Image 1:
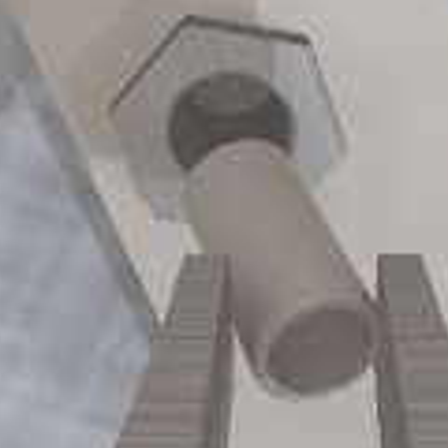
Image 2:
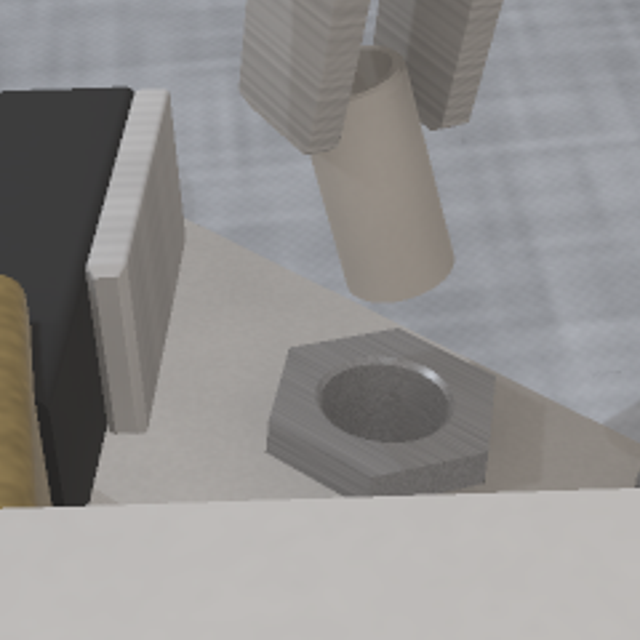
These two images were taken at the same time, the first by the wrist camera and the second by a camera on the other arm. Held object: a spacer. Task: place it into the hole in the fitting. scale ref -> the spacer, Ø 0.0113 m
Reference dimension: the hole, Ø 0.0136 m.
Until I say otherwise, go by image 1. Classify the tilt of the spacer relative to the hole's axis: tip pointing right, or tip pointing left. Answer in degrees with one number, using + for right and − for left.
-15
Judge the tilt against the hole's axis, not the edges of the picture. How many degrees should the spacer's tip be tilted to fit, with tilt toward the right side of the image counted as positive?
15°
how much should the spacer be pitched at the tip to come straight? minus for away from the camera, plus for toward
-10°
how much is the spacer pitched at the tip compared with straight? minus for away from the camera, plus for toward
+10°
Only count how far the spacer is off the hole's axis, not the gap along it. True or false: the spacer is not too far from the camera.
True
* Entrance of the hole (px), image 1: [229, 135]
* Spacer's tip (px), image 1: [240, 190]
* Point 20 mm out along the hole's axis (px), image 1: [230, 217]
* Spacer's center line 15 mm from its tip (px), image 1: [289, 289]
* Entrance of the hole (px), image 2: [385, 397]
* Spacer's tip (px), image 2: [400, 269]
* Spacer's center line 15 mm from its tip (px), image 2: [366, 142]
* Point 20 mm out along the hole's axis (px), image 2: [403, 235]
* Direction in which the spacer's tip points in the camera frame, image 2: [0.22, 0.90, 0.38]
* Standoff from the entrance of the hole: 17 mm
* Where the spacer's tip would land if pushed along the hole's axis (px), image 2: [385, 407]
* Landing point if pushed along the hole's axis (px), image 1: [238, 124]
